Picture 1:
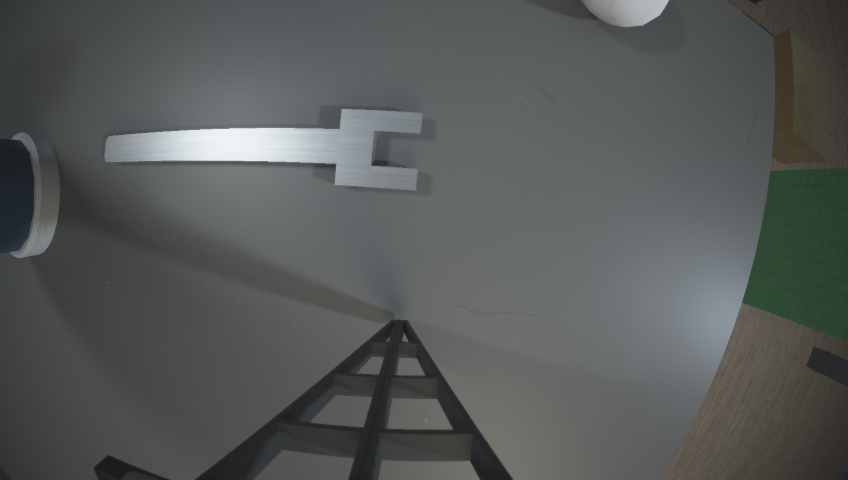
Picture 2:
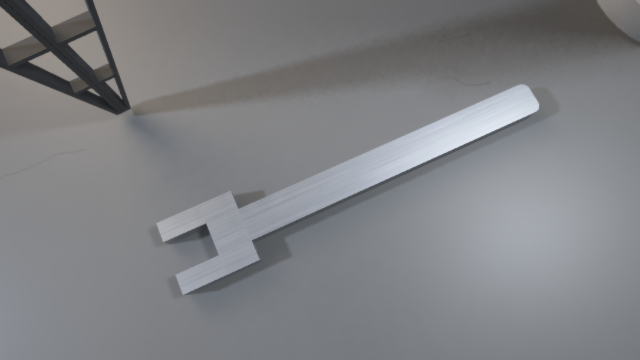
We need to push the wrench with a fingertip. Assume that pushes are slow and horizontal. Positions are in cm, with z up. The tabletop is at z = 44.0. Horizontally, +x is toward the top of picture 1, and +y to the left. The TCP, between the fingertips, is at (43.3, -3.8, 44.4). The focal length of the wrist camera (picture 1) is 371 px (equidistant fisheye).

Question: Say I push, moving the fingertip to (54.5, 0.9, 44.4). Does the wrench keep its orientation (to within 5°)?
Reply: No.

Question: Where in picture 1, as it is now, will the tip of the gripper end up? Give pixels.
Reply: (296, 80)
